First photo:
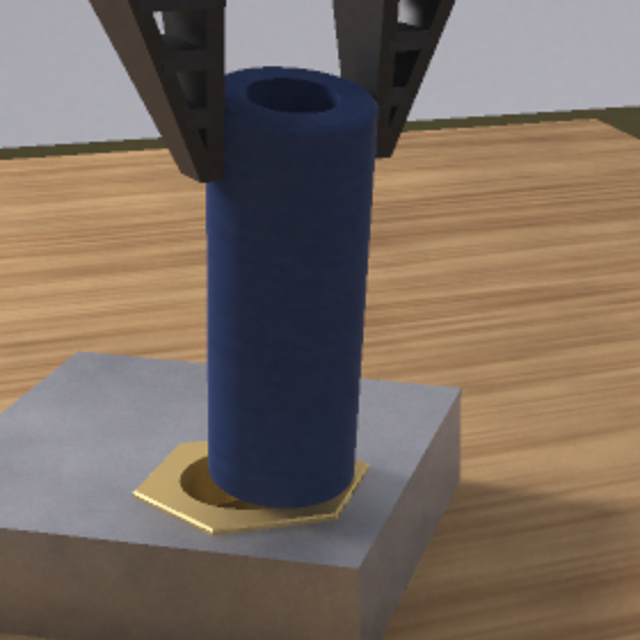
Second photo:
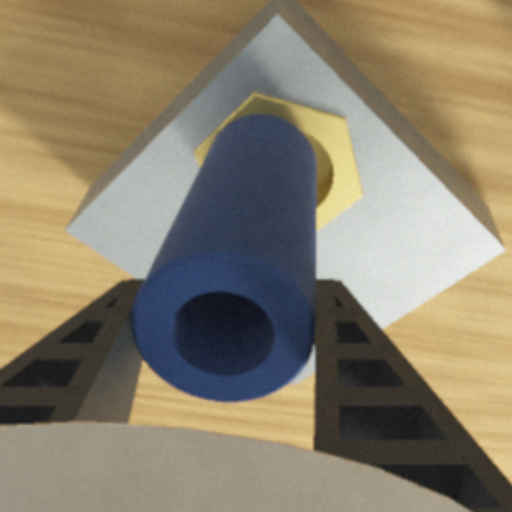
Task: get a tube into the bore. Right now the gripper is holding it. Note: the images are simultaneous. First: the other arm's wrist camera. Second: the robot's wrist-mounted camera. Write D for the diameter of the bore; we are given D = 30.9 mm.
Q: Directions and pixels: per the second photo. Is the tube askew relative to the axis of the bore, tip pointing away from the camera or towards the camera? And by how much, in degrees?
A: 10° away
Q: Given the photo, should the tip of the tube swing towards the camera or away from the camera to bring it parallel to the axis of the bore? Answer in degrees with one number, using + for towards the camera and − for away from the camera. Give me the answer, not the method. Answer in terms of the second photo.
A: 10
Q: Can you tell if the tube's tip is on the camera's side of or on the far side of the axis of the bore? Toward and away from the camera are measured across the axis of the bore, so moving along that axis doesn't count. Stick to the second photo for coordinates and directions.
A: Camera's side
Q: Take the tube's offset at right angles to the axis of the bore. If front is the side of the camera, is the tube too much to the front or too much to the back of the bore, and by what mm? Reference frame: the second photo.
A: Too much to the front, 3.1 mm.
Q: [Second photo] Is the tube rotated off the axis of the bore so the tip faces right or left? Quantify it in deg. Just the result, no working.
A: 1° right
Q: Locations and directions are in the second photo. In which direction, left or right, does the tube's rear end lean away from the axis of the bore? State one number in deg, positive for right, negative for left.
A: -1
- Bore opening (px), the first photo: (253, 476)
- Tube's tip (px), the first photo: (281, 466)
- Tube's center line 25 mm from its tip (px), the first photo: (285, 362)
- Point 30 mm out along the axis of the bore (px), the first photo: (244, 342)
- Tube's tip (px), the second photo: (262, 168)
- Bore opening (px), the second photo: (280, 175)
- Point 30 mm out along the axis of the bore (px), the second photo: (273, 237)
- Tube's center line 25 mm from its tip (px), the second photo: (254, 203)
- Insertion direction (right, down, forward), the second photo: [0.00, -0.60, 0.80]
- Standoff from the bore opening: 2.7 mm
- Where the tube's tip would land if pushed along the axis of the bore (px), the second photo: (263, 163)
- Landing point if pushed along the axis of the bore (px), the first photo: (282, 478)
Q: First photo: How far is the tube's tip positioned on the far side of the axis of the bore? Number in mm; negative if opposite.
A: -1.4
